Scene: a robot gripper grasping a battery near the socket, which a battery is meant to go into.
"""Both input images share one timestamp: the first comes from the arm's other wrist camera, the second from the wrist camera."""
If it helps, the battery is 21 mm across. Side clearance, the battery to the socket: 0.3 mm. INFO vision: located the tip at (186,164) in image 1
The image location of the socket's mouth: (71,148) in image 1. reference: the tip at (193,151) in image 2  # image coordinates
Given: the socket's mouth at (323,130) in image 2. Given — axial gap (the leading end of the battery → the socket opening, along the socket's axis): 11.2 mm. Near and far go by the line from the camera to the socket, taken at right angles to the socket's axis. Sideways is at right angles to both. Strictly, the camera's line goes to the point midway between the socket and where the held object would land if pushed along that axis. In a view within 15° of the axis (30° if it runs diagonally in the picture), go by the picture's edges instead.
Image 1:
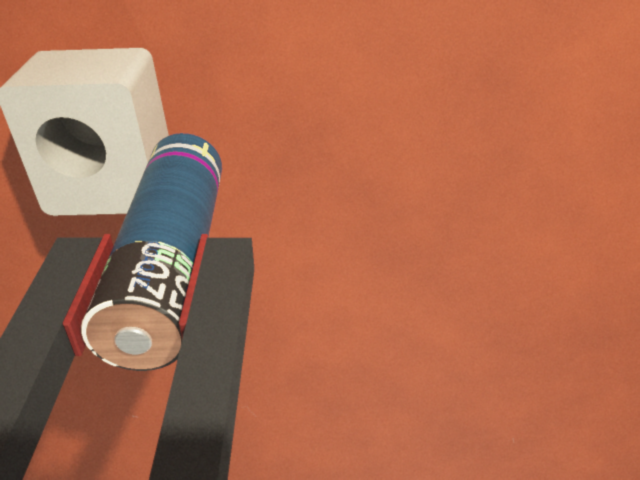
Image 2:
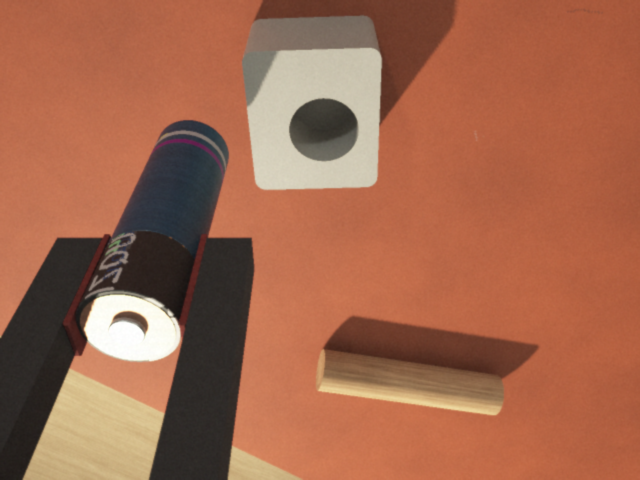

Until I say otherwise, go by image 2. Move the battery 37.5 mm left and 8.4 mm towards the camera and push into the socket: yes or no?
No. That move goes the wrong way. Shift the battery 37.5 mm right and 8.4 mm towards the camera. Then guide it straight in.
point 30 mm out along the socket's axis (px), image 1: (35,202)
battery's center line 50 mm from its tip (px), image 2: (152,263)
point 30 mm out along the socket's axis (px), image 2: (325,183)
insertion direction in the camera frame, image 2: [0.00, -0.62, 0.79]
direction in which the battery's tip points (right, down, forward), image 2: [0.02, -0.63, 0.78]
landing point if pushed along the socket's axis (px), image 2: (199,133)
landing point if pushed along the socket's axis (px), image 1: (193,145)
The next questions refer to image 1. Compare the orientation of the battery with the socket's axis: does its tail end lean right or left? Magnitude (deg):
right, 1°
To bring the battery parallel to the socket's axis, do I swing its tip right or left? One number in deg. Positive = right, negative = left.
1
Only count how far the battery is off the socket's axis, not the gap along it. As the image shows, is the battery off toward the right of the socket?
Yes
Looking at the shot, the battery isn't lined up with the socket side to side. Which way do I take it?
Left
